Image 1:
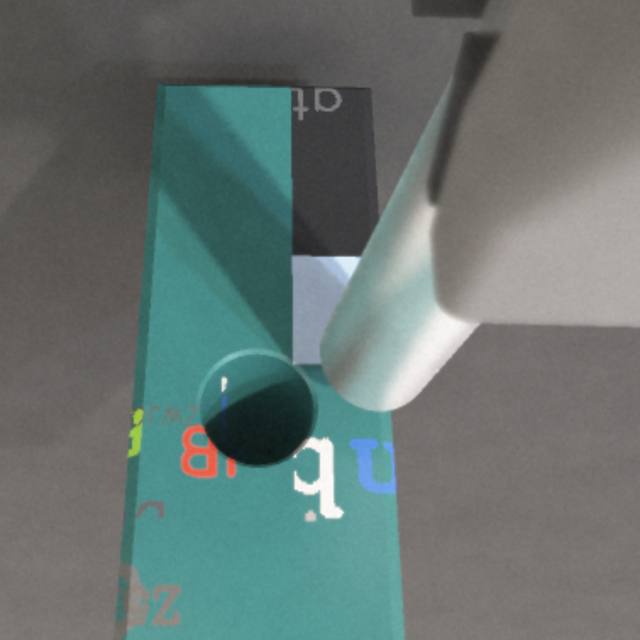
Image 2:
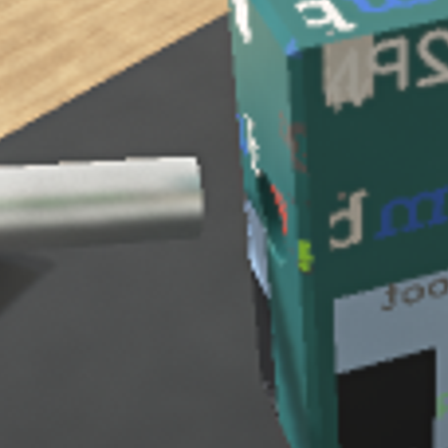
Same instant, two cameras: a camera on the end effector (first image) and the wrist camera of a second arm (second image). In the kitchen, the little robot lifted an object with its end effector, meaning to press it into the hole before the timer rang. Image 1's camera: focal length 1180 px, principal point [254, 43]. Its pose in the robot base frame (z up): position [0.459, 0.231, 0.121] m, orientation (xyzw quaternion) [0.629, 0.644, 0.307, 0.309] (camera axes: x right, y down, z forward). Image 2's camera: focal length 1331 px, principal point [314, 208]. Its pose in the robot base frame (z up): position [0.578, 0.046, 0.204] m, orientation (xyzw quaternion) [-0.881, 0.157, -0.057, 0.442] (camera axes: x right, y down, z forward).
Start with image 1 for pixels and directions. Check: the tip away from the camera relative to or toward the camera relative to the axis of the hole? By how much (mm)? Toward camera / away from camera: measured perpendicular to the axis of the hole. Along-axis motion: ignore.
Away, 6.5 mm
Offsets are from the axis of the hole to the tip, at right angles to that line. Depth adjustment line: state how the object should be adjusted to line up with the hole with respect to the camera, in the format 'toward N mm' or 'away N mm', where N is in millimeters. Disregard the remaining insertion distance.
toward 6.5 mm
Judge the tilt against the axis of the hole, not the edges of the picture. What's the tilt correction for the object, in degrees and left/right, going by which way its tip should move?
6° right
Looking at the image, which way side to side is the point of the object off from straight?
Left
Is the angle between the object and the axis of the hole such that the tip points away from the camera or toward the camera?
Away
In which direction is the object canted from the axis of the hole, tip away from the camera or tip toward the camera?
Away
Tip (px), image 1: [375, 354]
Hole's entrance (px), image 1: [257, 406]
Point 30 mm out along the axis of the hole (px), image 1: [261, 317]
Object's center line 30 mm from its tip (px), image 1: [421, 285]
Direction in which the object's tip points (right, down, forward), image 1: [-0.10, 0.50, 0.86]
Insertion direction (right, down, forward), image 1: [-0.02, 0.62, 0.78]
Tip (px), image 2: [194, 197]
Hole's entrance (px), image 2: [270, 217]
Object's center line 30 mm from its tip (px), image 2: [36, 207]
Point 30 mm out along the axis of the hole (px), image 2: [110, 255]
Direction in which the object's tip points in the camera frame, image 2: [0.96, -0.07, 0.26]
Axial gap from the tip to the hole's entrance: 10.3 mm
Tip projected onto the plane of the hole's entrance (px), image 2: [246, 185]
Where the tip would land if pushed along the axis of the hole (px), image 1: [368, 382]
